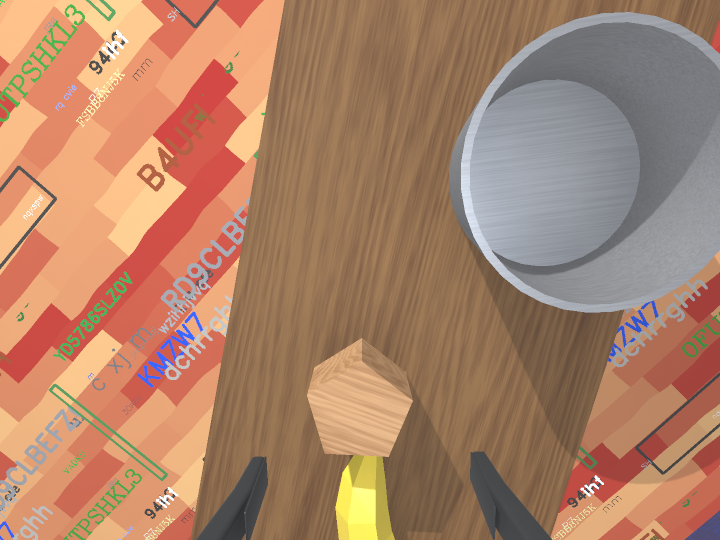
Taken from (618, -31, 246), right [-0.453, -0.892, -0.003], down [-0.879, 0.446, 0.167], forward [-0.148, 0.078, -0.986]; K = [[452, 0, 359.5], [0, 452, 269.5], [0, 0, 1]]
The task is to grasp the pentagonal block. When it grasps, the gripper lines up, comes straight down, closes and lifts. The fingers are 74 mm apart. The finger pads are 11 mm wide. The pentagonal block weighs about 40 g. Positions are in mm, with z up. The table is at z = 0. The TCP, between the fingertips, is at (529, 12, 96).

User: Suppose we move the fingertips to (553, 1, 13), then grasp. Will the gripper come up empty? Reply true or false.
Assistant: true

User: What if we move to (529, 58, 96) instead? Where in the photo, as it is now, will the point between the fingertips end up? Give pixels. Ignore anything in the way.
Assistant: (257, 519)

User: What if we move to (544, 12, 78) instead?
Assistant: (351, 411)

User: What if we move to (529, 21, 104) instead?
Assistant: (345, 493)

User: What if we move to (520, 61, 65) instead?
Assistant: (277, 487)

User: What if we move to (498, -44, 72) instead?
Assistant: (521, 440)
